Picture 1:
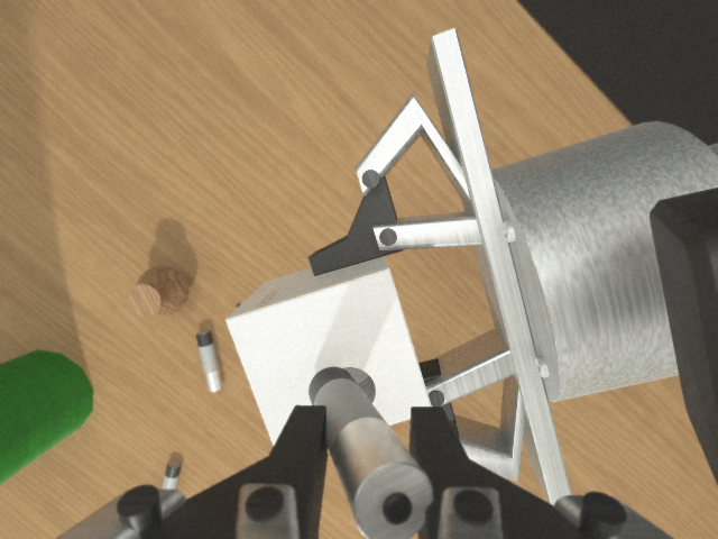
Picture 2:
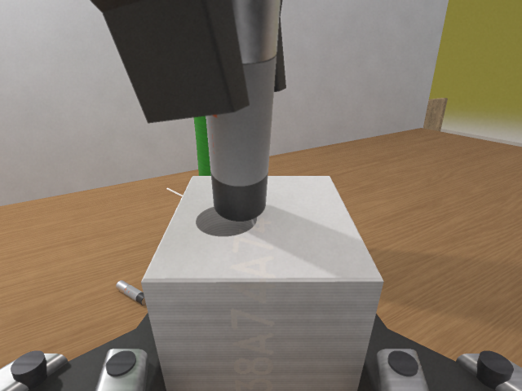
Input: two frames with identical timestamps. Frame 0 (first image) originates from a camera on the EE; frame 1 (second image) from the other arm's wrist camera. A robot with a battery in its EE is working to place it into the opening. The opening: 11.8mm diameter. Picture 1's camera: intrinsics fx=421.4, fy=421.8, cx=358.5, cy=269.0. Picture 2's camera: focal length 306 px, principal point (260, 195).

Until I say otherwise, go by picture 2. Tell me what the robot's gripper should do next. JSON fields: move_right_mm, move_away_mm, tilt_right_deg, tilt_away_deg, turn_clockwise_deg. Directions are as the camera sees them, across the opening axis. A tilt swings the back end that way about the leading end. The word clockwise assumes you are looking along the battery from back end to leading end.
{"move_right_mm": -2.8, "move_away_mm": -3.3, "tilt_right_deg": -1, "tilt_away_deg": 15, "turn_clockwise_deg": 0}
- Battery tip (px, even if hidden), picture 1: (331, 389)
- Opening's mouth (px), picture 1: (350, 391)
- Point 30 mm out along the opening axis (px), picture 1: (348, 477)
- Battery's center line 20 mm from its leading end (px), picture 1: (351, 425)
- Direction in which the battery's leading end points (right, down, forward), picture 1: [-0.24, -0.05, 0.97]
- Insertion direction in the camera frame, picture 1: [-0.01, -0.17, 0.99]
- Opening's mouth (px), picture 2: (226, 219)
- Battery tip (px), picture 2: (239, 203)
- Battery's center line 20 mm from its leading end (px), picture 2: (239, 112)
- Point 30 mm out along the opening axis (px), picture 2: (216, 47)
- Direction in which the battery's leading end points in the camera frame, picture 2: [-0.04, 0.74, 0.67]
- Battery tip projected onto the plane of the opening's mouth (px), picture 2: (240, 210)
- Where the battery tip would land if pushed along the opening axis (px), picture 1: (331, 386)
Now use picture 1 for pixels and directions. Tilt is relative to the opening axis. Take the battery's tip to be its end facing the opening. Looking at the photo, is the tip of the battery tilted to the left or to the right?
To the left.
